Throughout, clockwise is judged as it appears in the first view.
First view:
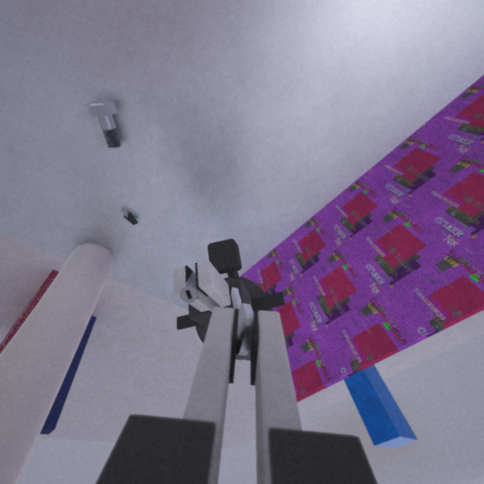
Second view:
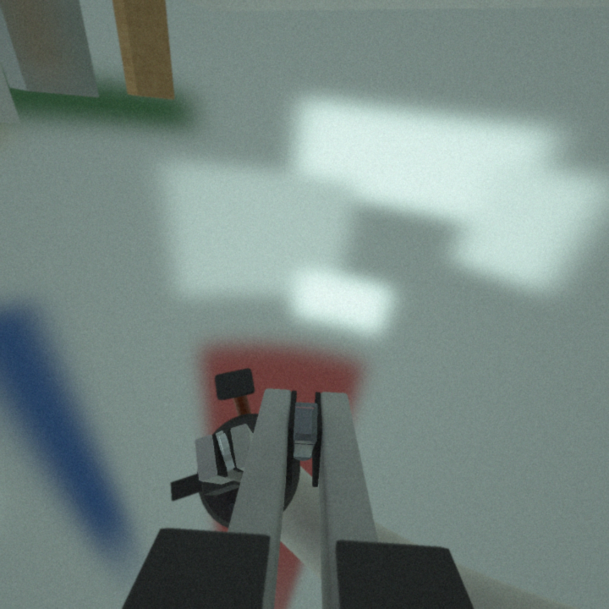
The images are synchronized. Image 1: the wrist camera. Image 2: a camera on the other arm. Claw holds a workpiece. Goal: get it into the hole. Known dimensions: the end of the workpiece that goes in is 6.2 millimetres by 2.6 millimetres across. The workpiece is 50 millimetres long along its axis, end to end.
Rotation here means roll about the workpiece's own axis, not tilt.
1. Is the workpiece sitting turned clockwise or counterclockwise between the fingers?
Clockwise

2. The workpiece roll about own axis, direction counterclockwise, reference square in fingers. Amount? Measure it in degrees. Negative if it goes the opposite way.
-9.2
